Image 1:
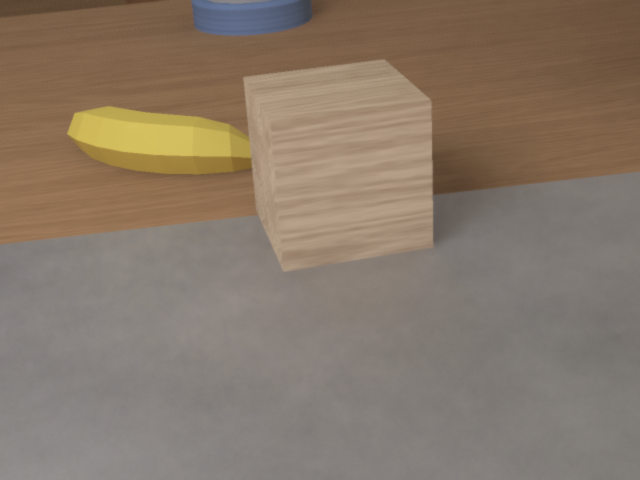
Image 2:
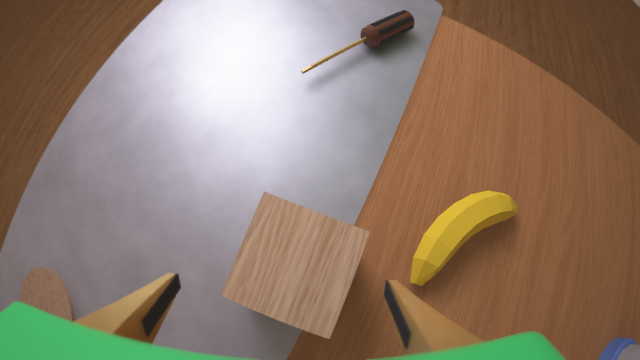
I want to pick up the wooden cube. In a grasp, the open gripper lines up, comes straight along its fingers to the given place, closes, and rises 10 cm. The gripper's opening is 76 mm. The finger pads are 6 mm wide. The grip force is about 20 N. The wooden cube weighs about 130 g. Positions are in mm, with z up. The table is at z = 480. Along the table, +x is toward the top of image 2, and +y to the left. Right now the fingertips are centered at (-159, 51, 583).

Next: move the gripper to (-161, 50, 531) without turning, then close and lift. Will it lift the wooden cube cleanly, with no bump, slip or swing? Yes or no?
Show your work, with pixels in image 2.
Open fingertips: (220, 283) and (361, 286)
Their height above the table: 51 mm
Way in: clear.
The fingers overlap it by 12 mm from their tips.
Width at the pads: 65 mm
Once gripped, the pads press on it about 10° from head-on.
Weight: about 130 g
Center of mass: (297, 266)
The pads can hold that.
Answer: Yes
